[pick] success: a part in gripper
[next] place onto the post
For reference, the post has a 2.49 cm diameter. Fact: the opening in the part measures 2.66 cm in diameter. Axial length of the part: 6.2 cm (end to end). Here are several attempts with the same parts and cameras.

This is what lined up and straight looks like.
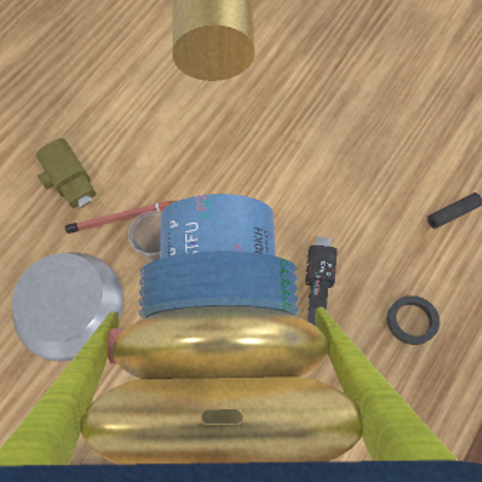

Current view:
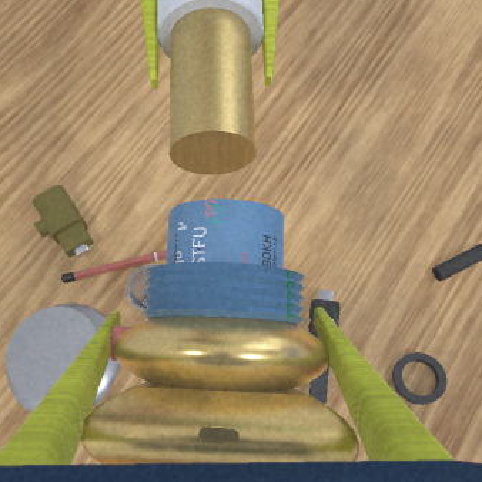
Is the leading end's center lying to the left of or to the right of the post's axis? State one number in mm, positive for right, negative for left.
3.3
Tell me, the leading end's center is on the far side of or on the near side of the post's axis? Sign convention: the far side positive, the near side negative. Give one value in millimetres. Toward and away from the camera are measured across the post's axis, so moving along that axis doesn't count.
-3.2

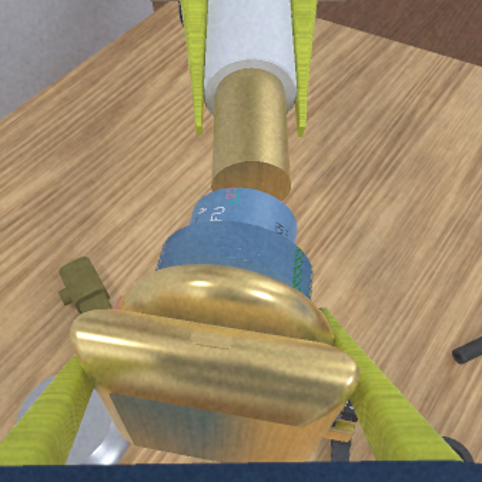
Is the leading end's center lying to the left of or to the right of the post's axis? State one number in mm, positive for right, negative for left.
-2.2
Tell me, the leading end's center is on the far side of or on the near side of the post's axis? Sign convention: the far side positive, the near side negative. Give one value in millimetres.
-3.9

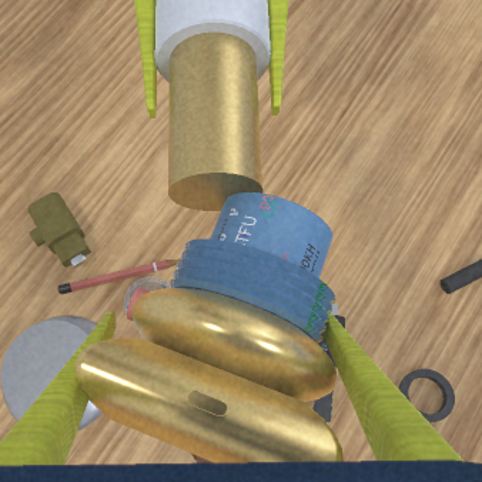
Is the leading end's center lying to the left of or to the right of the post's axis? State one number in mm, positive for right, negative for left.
16.3
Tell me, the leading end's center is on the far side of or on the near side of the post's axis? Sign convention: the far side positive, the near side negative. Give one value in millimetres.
7.8

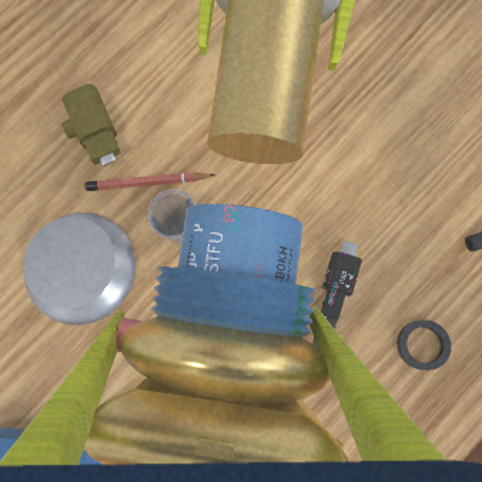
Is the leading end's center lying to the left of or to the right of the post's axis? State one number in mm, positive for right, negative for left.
-0.2
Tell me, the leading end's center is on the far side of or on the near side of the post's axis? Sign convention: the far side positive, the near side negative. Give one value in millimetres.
3.0
